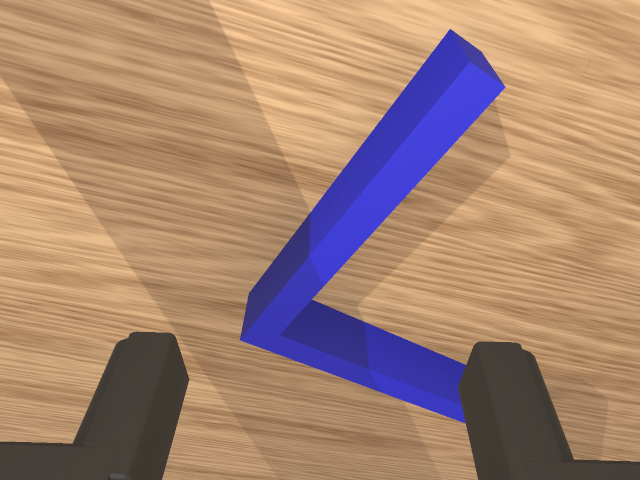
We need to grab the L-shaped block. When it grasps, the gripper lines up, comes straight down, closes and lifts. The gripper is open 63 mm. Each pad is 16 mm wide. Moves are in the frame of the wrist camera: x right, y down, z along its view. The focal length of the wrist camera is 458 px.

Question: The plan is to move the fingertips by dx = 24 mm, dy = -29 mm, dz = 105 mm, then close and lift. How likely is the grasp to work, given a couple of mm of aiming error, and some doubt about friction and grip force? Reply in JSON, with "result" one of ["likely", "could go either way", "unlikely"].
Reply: {"result": "could go either way"}

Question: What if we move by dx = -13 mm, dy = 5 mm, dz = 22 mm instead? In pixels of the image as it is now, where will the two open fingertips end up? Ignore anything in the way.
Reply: (159, 356) and (390, 362)

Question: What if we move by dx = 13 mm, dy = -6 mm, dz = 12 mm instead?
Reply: (251, 319) and (502, 326)

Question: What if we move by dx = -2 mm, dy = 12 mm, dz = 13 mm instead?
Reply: (190, 391) and (440, 398)
